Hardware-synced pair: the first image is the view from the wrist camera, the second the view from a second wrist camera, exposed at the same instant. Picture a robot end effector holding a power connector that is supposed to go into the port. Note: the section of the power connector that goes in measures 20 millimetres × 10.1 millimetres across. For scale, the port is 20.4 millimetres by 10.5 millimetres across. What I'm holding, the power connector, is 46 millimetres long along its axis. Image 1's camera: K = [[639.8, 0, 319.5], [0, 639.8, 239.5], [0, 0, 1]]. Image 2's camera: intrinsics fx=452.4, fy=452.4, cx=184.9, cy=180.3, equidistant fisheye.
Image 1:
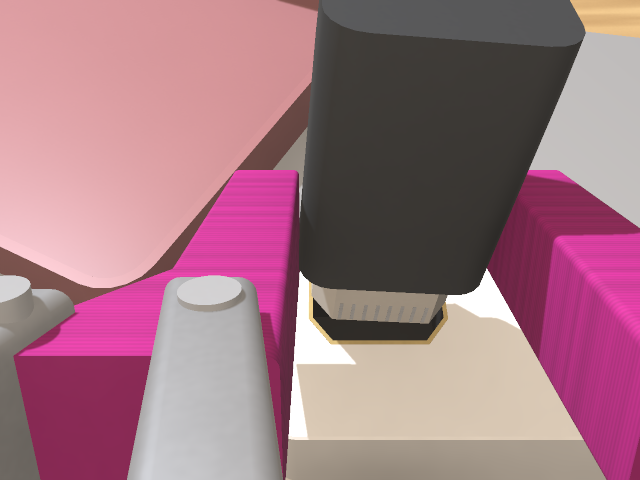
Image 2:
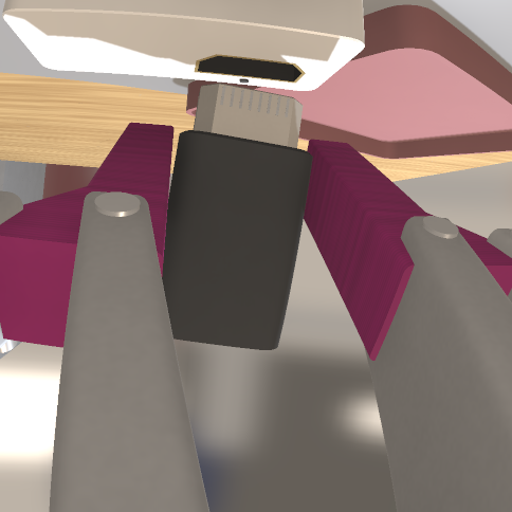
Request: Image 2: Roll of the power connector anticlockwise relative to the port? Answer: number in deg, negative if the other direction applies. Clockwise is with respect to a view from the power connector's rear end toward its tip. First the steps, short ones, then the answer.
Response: Across its tip, its midline runs from [201, 86] to [301, 105]
Matched to the port, that would run from [201, 86] to [301, 105]
So it's rolled about 0°
Answer: 0

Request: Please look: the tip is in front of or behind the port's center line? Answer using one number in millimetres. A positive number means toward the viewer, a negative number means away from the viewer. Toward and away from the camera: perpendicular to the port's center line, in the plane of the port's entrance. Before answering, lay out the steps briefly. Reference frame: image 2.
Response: Image 2: tip at [252, 95], port at [250, 68]
Image 1: tip at [378, 294], port at [377, 311]
Let g be the gap along the axis, d the offset away from image 2's camera, and s the offset to the right in image 2
s ≈ 0.5 mm
In image 2 it looks 5.2 mm out along the axis: 0.95 g + 0.32 d = 5.2
In image 1 it looks 2.5 mm out along the axis: 0.56 g + 0.79 d - 0.27 s = 2.5
Solving: g = 5.7 mm, d = -0.7 mm
Answer: +0.7

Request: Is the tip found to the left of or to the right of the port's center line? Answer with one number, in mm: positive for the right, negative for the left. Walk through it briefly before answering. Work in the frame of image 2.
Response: Tip at [252, 95], port at [250, 68]
Gap along the axis ≈ 5.7 mm
Pushed straight in, it lands at [253, 67]
Its miss has a component of 2.7 px to the right
Scale that way ≈ 5.1 px/mm
Offset = 2.7 / 5.1 = 0.5 mm
Answer: +0.5

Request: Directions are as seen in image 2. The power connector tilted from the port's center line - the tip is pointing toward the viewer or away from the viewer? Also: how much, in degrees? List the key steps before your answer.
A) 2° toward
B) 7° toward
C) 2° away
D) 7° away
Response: If it were straight, the power connector would be seen about 74° from end-on
It's seen about 76° from end-on
Its rear end leans 76 - 74 = 2° away from the viewer, so its tip points toward the viewer
Answer: A

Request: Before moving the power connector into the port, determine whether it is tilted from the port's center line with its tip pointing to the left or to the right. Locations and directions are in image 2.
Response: right

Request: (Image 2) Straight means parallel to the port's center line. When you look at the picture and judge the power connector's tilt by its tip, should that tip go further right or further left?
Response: The tip should go further left.
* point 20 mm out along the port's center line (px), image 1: [388, 228]
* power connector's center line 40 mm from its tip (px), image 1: [436, 57]
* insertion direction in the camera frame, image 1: [0.00, 0.64, 0.77]
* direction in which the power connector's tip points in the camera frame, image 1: [-0.08, 0.68, 0.73]
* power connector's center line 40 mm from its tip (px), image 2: [218, 301]
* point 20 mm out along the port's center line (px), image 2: [245, 169]
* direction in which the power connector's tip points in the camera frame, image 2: [0.16, -0.99, 0.03]
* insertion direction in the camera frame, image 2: [0.08, -0.99, 0.07]
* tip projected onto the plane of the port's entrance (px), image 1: [375, 315]

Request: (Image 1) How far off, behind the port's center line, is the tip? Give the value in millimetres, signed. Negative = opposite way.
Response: -0.8

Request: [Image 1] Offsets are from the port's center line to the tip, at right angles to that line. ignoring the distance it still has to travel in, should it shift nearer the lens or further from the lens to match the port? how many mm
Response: further from the lens, 0.8 mm
